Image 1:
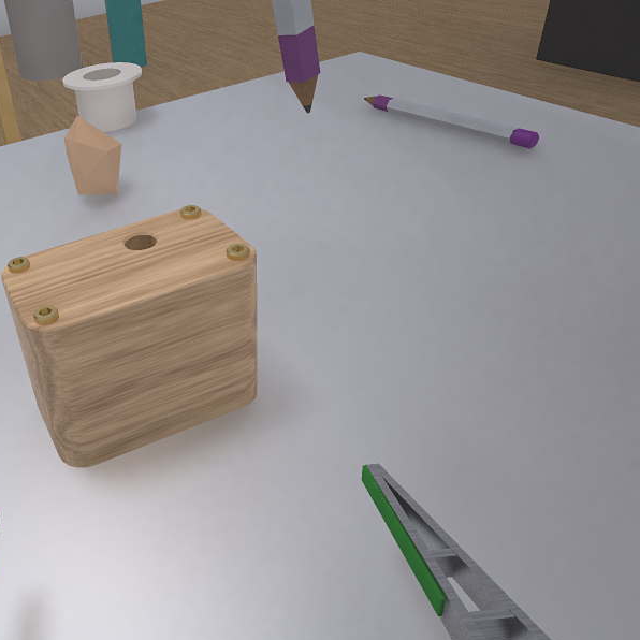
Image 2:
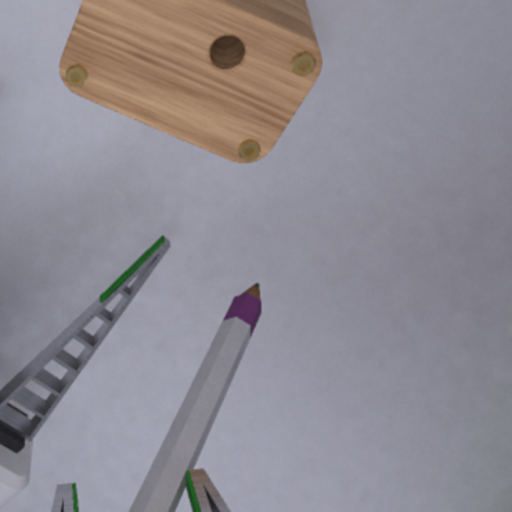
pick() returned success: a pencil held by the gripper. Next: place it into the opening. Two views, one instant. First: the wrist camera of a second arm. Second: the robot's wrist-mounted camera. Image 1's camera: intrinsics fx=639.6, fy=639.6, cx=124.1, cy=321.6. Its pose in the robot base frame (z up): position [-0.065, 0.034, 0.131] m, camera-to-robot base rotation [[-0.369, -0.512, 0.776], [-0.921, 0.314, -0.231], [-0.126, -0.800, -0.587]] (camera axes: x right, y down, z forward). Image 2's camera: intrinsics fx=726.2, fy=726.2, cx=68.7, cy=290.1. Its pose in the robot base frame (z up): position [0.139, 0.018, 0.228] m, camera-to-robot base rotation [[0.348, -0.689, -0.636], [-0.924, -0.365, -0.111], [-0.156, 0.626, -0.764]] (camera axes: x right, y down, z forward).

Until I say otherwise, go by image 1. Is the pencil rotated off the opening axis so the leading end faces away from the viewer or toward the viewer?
away
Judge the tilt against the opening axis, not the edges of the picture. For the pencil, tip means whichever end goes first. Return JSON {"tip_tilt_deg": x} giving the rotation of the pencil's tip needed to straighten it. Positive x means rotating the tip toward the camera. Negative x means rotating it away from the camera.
{"tip_tilt_deg": 13}
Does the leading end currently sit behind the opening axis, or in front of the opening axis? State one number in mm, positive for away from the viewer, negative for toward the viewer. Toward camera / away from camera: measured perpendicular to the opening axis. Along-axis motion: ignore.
-19.1
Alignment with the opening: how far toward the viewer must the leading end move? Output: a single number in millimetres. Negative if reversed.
-19.1
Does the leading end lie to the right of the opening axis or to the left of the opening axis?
right
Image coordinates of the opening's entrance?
[140, 240]
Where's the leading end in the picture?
[308, 112]
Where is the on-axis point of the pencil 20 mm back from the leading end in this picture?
[293, 16]
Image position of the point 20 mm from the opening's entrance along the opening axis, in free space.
[131, 171]
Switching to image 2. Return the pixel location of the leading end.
[257, 283]
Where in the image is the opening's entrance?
[227, 53]
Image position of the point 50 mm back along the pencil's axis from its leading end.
[191, 427]
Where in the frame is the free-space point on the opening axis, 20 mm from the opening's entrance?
[228, 86]
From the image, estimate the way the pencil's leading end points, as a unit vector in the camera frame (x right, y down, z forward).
[0.44, -0.57, 0.69]
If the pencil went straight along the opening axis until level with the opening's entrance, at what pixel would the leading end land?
[251, 201]
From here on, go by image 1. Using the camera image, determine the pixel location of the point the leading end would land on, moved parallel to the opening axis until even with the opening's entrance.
[301, 269]
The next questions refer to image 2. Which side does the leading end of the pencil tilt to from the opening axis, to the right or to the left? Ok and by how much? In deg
right, 17°
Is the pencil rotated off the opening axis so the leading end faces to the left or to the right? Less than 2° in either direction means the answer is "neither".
right
